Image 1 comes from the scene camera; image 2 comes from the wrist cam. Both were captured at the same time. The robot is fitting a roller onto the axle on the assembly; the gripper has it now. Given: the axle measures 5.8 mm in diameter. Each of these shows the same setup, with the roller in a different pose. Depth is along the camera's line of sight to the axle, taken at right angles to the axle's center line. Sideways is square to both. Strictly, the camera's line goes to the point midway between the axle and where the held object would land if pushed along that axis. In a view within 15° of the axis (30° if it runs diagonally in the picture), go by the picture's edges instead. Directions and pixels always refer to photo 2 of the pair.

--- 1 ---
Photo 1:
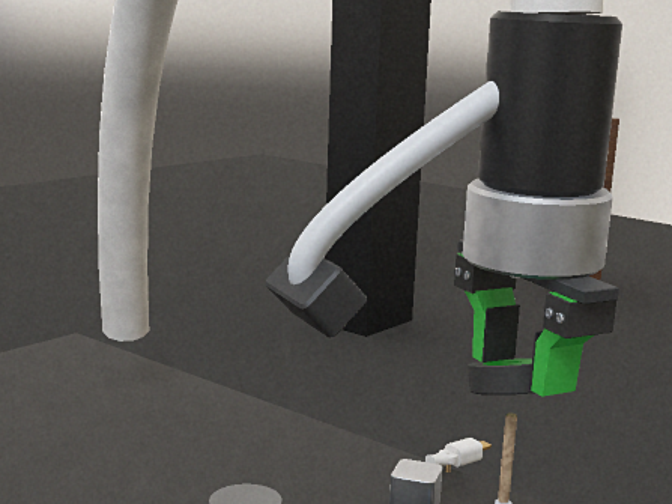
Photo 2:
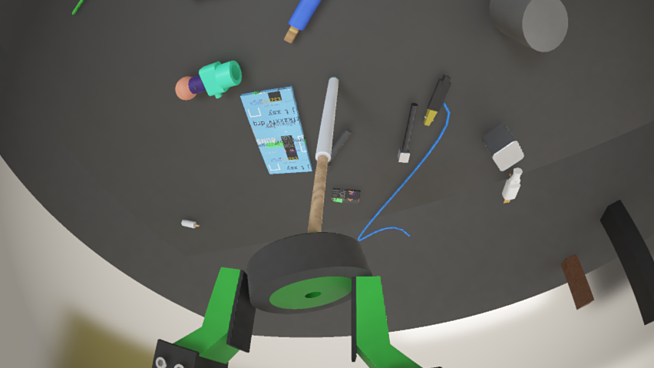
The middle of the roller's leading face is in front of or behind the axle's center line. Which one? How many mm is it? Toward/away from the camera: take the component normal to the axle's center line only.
0.5 mm behind
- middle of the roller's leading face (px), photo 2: [305, 263]
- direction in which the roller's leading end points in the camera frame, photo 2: [-0.29, -0.67, 0.68]
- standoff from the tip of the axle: 14.7 mm

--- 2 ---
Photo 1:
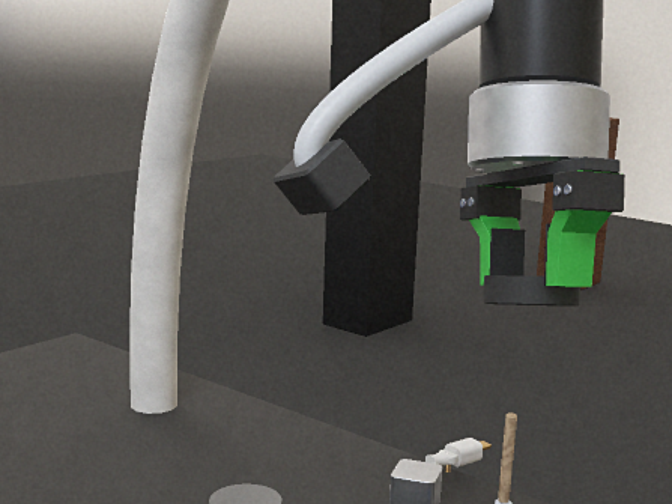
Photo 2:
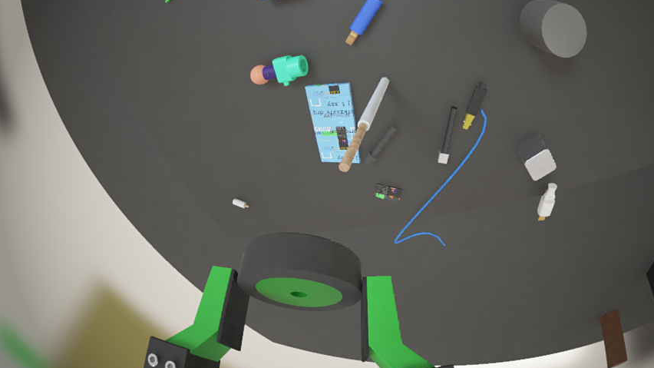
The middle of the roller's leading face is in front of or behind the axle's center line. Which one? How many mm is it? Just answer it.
4.9 mm behind
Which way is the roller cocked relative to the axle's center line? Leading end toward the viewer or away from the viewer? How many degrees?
0°
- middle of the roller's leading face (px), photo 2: [302, 262]
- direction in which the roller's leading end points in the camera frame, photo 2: [-0.01, -0.68, 0.73]
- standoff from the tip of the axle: 58.1 mm

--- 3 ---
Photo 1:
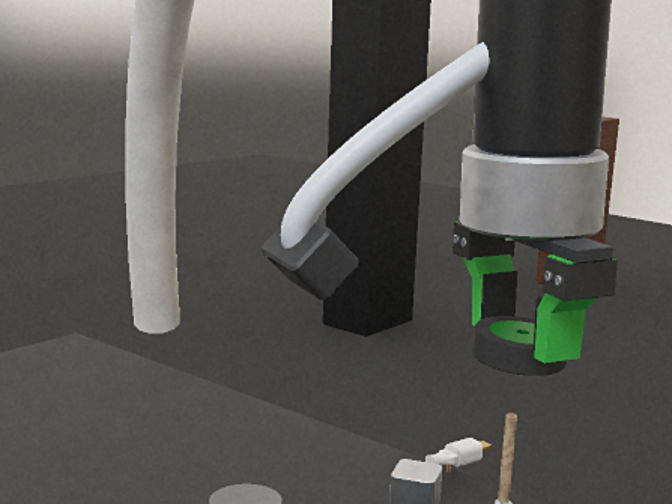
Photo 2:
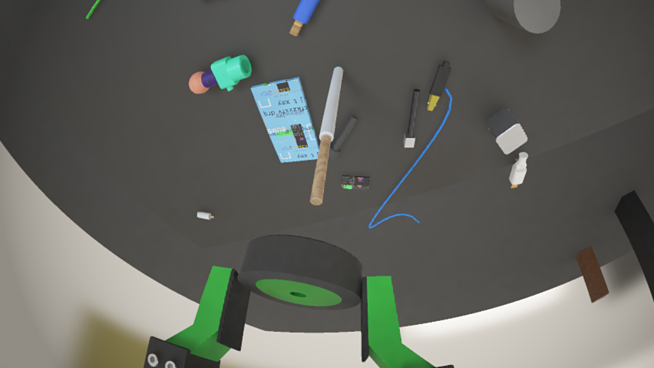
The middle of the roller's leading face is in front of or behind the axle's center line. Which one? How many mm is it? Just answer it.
0.4 mm behind
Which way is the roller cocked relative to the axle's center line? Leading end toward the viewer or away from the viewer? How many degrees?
3° toward
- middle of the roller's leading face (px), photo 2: [303, 262]
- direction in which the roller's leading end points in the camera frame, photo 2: [0.07, -0.72, 0.69]
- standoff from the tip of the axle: 31.1 mm

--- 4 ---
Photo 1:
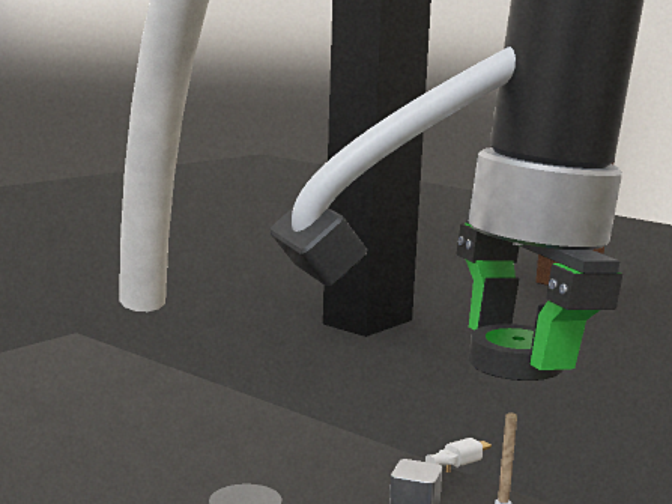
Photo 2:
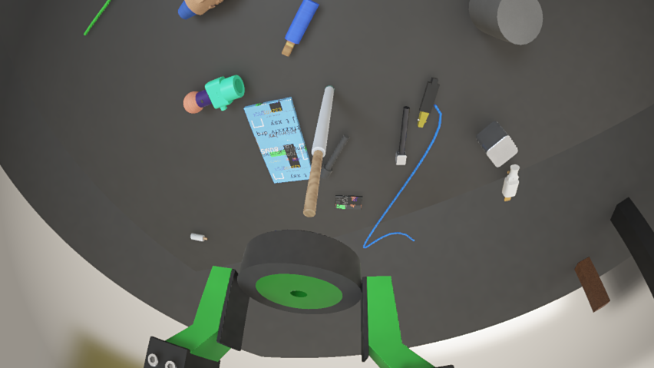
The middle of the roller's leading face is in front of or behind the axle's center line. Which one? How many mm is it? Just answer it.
0.2 mm in front
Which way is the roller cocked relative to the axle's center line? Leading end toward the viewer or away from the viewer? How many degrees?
0°
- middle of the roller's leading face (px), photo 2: [302, 263]
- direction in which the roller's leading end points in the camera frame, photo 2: [-0.02, -0.63, 0.78]
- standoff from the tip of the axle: 27.2 mm

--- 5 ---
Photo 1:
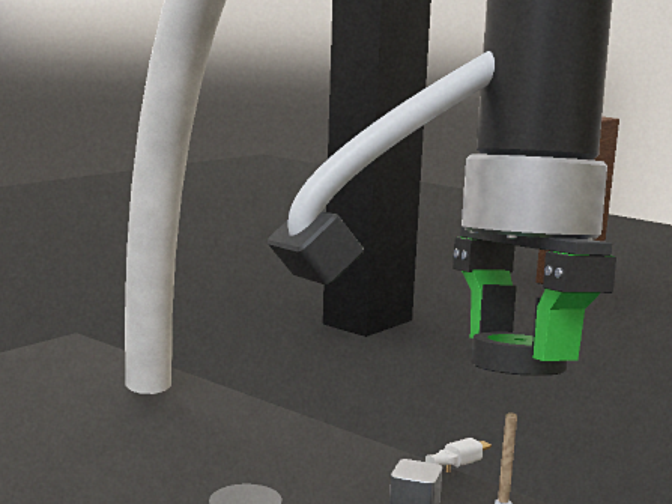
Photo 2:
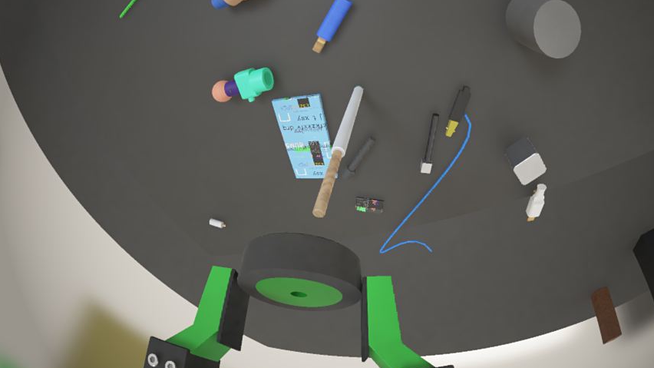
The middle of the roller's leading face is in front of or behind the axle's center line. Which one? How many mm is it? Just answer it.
1.0 mm behind
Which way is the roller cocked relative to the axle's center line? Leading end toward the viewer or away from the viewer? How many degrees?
2° toward
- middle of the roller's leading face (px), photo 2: [302, 262]
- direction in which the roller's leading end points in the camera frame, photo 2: [-0.01, -0.68, 0.73]
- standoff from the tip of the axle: 26.2 mm

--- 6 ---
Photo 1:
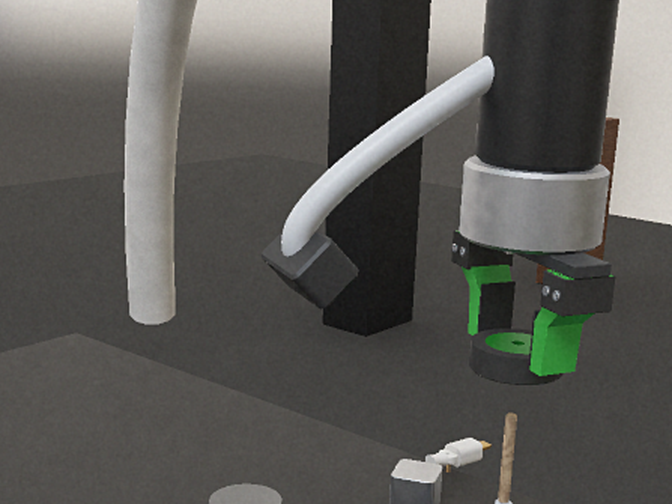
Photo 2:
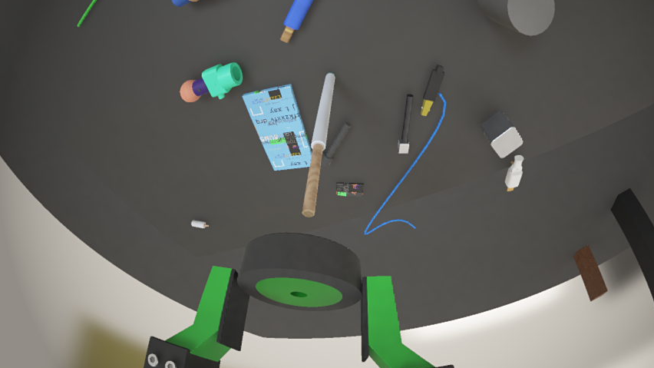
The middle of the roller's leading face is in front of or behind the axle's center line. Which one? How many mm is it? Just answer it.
0.0 mm
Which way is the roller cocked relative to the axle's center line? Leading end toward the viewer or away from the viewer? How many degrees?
0°
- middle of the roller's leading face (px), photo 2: [302, 262]
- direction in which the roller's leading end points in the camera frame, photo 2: [-0.01, -0.68, 0.73]
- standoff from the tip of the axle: 24.7 mm
